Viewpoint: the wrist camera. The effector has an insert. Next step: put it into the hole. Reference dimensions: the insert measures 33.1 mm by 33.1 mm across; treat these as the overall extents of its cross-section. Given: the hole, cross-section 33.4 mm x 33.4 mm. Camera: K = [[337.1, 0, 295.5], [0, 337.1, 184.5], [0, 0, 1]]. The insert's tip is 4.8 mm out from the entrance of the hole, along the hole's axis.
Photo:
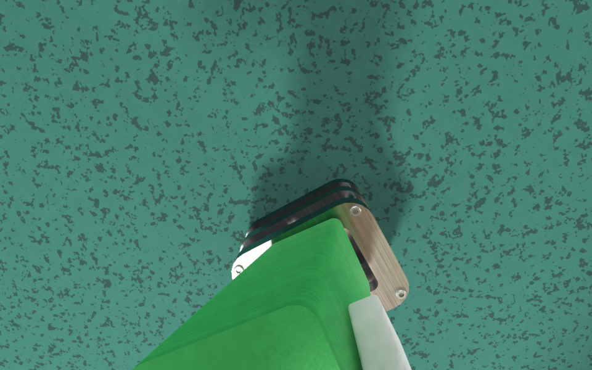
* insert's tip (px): (318, 267)
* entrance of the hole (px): (329, 273)
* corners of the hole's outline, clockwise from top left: (276, 259), (345, 224), (380, 287), (314, 318)
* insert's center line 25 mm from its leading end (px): (311, 287)
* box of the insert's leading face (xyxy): [267, 215, 372, 317]
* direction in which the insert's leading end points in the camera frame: [0.17, -0.04, 0.98]
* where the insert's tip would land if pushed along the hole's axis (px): (318, 261)
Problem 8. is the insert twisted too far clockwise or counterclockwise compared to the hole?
clockwise
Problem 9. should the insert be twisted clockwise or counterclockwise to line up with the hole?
counterclockwise
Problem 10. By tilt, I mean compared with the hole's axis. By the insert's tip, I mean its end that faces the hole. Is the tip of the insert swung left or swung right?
It's swung right.
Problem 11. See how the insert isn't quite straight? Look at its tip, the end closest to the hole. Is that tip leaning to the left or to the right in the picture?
Right
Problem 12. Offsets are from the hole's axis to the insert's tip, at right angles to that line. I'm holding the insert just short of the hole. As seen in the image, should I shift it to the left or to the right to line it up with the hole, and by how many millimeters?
To the right, 4.3 mm
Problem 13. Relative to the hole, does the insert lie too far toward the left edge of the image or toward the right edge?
It lies too far toward the left edge.
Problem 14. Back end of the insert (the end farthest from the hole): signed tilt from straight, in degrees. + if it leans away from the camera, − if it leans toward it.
-14°
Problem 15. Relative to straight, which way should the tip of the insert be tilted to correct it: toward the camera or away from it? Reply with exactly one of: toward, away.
toward
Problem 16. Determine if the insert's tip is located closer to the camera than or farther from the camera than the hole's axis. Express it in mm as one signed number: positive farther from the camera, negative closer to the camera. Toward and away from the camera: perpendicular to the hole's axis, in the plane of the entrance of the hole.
-6.1
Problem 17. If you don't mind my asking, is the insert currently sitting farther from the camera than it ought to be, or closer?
closer
